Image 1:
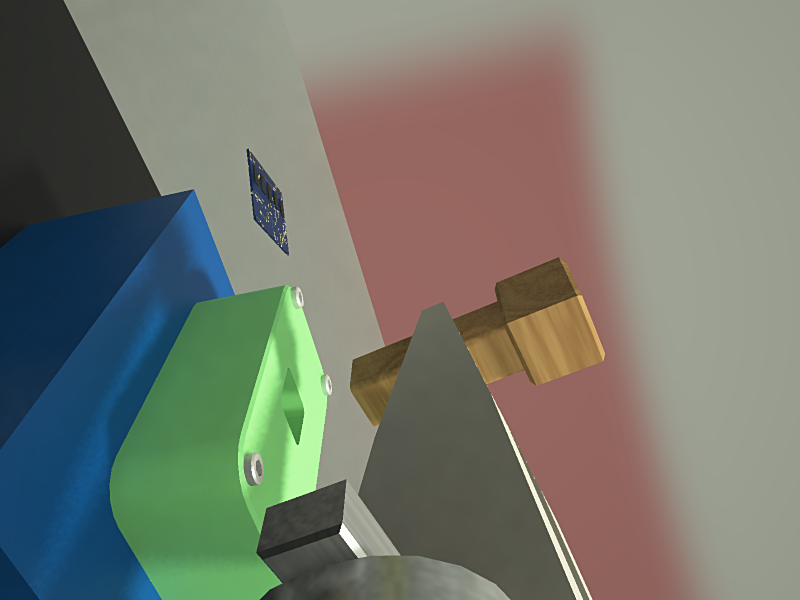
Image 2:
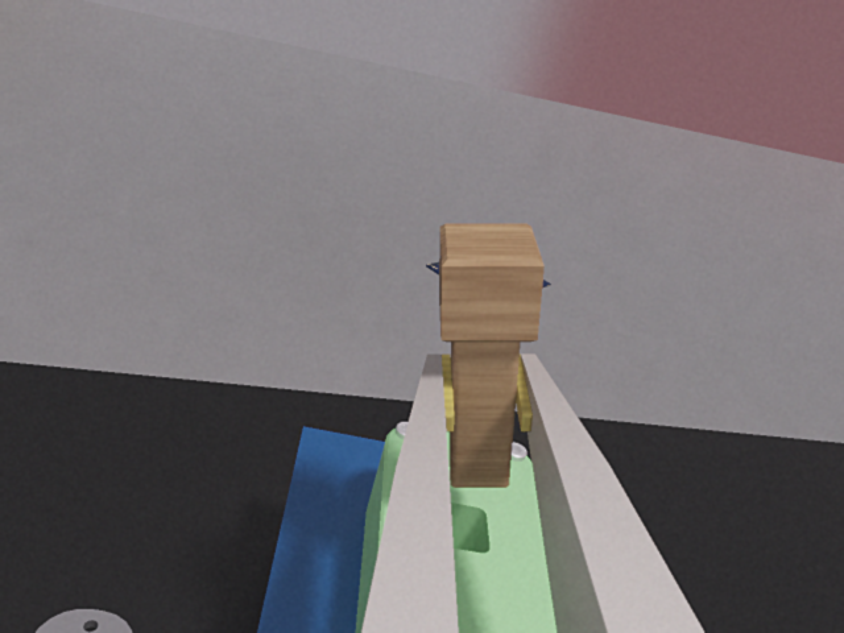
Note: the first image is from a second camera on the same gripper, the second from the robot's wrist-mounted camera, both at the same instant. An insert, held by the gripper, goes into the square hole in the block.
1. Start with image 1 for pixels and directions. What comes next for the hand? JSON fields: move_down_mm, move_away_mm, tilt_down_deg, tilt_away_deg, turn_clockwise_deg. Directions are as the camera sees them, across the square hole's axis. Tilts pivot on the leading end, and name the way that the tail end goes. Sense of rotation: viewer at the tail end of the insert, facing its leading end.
{"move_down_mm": 0.2, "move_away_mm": -0.2, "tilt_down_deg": 10, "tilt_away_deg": 9, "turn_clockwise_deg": 0}

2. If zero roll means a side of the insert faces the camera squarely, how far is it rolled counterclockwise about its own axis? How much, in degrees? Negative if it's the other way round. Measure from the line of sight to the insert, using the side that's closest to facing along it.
34
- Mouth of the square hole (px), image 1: x=293, y=406
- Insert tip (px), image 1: x=363, y=392
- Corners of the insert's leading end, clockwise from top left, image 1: x=352, y=357, x=376, y=395, x=375, y=429, x=349, y=389
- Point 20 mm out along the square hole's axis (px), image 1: x=372, y=391
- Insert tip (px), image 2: x=478, y=468
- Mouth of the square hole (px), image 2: x=458, y=525
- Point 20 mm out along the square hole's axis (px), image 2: x=481, y=461
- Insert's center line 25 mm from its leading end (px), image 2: x=482, y=376
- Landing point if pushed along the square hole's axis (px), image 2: x=458, y=524
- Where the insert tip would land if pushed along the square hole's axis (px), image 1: x=293, y=405

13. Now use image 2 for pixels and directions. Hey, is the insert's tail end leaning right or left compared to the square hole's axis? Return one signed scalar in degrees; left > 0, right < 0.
13

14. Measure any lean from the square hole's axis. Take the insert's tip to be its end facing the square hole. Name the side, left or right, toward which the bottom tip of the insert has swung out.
right
